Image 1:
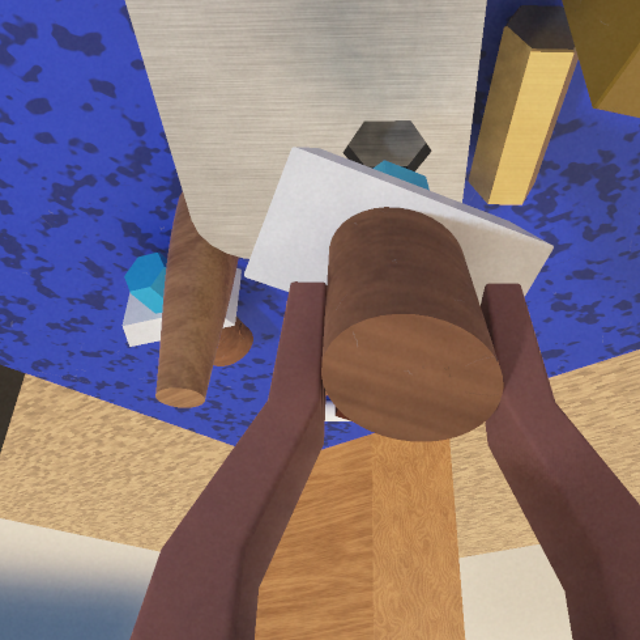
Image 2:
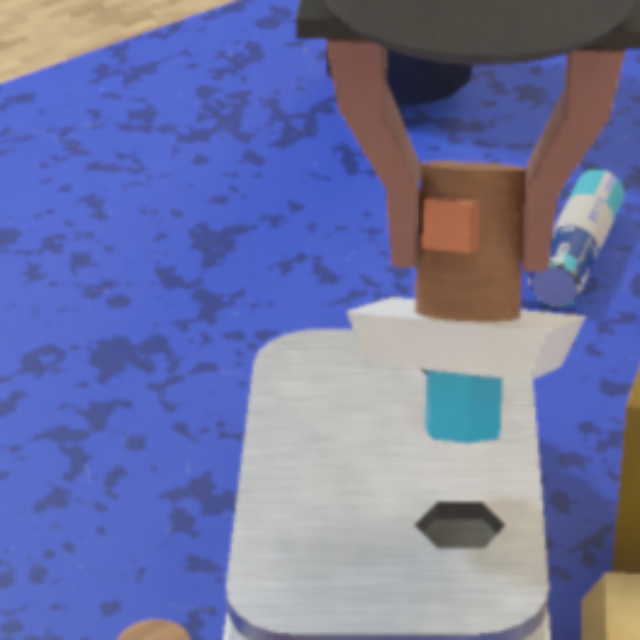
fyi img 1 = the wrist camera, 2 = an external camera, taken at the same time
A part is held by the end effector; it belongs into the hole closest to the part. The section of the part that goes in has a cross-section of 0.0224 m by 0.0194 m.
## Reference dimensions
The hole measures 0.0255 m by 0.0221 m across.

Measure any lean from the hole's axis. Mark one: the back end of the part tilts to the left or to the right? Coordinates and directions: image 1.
right

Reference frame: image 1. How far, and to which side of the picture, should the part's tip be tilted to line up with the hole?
2° to the right

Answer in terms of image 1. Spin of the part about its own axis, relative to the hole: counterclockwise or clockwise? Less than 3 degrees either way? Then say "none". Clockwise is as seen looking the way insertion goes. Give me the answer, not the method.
clockwise

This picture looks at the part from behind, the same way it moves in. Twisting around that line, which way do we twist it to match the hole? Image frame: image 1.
Counterclockwise.

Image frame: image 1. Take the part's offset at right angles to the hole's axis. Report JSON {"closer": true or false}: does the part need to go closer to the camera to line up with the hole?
{"closer": false}

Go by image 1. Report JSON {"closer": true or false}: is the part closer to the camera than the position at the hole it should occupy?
{"closer": true}

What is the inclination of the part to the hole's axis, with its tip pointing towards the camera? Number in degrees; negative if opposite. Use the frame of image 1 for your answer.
-22

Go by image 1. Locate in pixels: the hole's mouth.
(387, 151)

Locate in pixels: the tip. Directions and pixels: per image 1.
(389, 200)

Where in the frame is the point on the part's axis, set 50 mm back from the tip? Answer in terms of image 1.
(402, 301)

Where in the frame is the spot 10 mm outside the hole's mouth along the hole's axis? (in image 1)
(388, 175)

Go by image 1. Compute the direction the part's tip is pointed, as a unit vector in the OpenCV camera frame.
[0.00, -0.45, 0.89]

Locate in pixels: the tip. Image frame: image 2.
(462, 435)

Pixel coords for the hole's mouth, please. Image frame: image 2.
(460, 524)

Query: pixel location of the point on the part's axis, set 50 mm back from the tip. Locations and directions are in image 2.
(469, 254)

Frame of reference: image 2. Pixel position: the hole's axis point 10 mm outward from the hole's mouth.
(461, 495)

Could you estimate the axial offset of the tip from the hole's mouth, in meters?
0.0256 m

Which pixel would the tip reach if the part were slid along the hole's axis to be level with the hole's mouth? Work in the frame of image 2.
(459, 511)

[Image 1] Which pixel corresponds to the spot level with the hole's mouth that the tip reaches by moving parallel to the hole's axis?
(387, 135)
